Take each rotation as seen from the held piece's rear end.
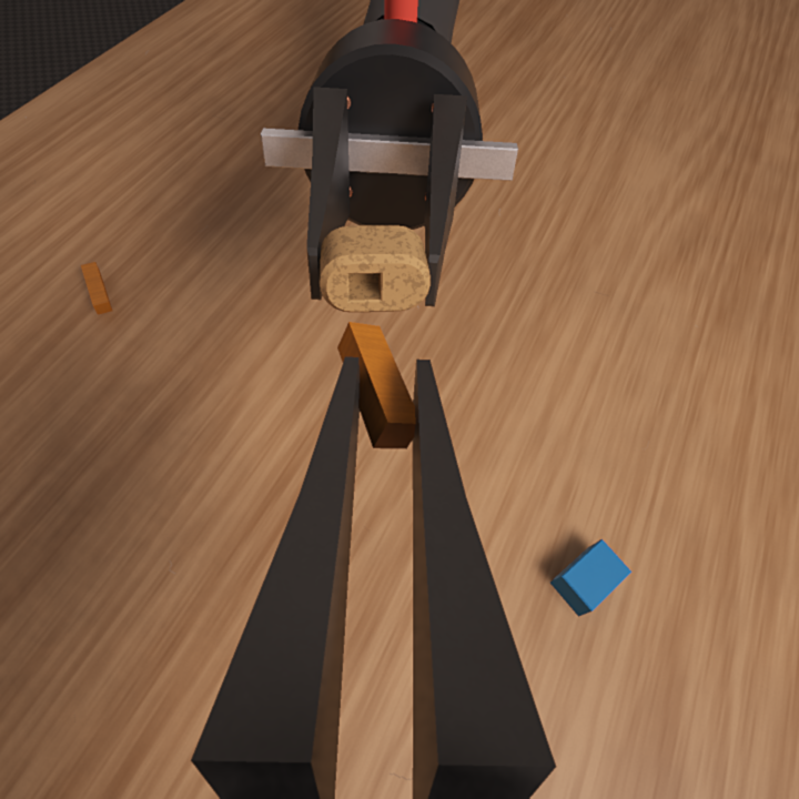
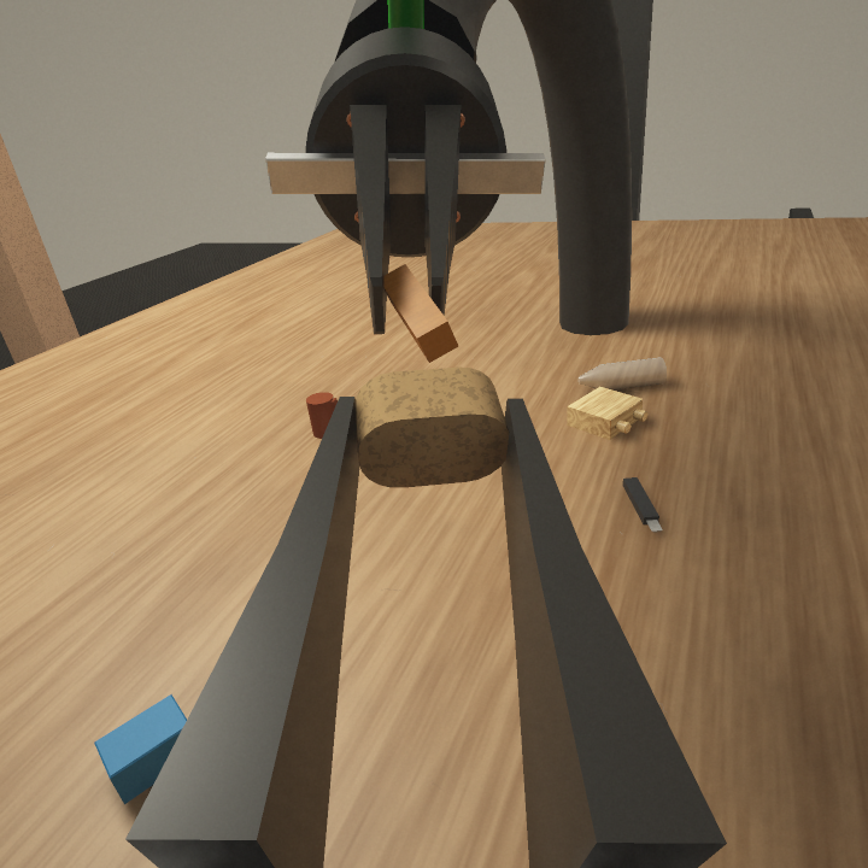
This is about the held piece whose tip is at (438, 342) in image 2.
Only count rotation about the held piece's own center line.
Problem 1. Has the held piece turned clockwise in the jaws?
yes
